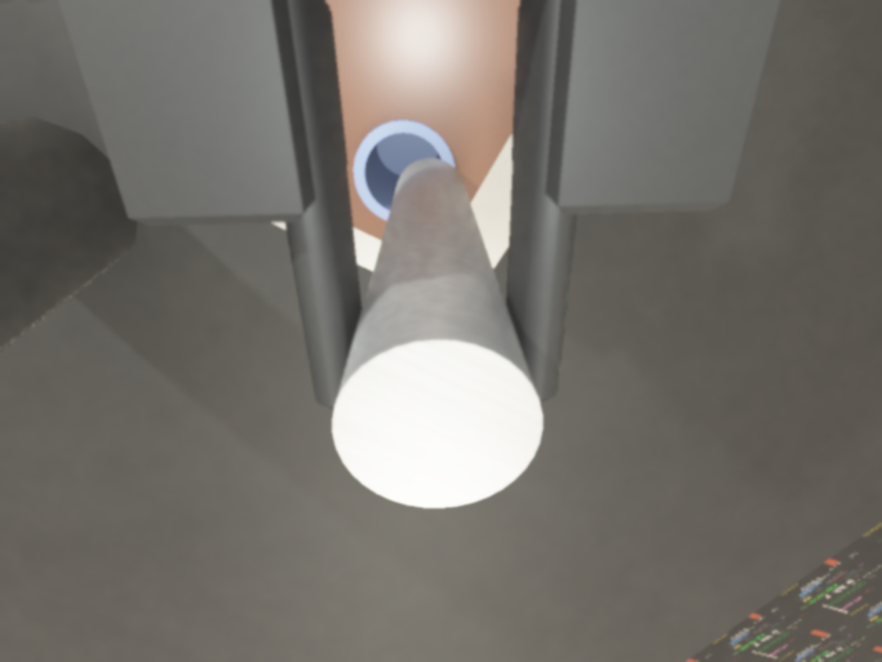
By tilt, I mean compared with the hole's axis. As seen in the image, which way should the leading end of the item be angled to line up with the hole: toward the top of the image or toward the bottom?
top
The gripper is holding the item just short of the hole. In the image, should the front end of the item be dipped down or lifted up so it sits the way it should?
up
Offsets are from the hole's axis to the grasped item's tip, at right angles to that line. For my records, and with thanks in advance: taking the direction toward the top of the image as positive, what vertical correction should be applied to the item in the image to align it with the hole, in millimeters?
+4.6 mm
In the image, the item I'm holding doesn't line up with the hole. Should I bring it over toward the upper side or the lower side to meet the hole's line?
upper
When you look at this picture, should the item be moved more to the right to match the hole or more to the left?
left
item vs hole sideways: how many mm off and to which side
7.4 mm, right
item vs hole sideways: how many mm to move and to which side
7.4 mm, left
